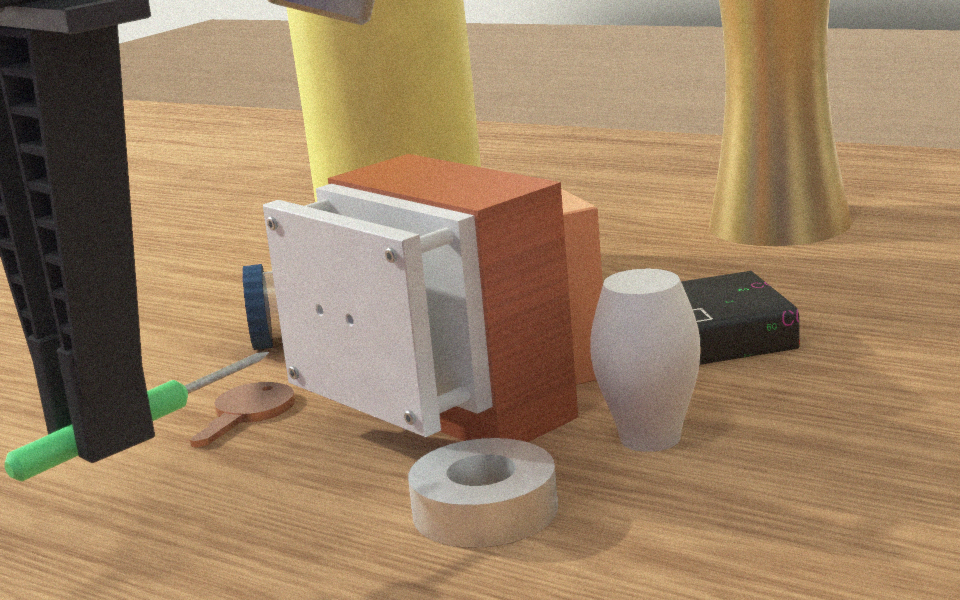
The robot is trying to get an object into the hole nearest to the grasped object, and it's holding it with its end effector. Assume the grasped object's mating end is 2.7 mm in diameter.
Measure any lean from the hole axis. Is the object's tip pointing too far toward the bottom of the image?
No

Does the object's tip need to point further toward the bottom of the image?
Yes

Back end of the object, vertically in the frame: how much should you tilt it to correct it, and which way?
3°, up

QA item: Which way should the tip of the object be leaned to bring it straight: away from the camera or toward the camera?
The tip should be leaned 2° toward the camera.
